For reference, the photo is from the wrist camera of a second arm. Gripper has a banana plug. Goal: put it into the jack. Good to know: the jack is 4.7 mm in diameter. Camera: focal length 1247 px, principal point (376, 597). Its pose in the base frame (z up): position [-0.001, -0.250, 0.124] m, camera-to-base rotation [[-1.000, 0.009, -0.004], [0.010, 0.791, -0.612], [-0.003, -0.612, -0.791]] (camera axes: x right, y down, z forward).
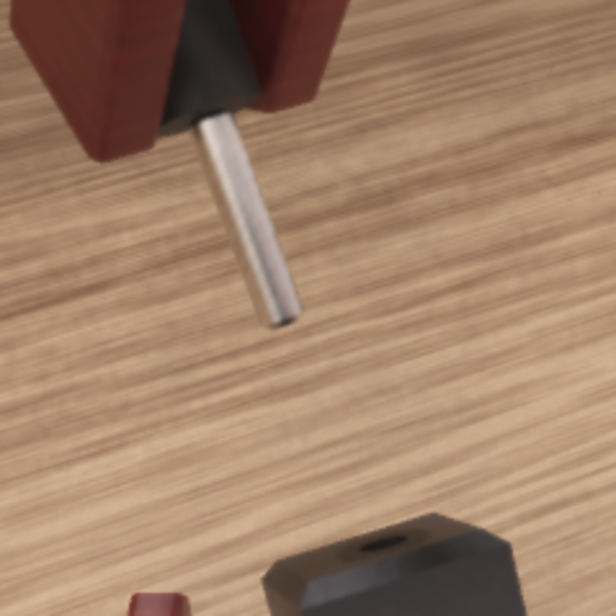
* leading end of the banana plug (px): (285, 325)
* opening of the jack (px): (382, 544)
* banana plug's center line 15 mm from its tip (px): (221, 151)
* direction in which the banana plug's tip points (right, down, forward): [0.34, 0.91, 0.24]
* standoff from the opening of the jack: 21.1 mm
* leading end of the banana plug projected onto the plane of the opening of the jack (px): (346, 558)
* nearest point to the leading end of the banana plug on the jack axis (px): (325, 315)
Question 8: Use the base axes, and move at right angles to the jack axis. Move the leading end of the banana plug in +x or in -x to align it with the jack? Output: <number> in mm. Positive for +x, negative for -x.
-3.3
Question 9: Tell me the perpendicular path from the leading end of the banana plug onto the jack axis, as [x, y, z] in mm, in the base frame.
[-3.3, -2.4, -0.8]
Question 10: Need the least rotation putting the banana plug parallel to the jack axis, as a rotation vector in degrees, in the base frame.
[0, -5, -4]
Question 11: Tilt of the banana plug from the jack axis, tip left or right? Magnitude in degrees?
6° right
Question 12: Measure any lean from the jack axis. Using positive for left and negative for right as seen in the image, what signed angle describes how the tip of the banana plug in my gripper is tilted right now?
-6°
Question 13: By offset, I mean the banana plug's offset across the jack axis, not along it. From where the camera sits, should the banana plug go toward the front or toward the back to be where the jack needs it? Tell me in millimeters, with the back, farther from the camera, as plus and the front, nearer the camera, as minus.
+2.2 mm
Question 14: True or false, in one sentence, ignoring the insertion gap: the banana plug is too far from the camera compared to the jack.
False, it is not too far from the camera.
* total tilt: 6°
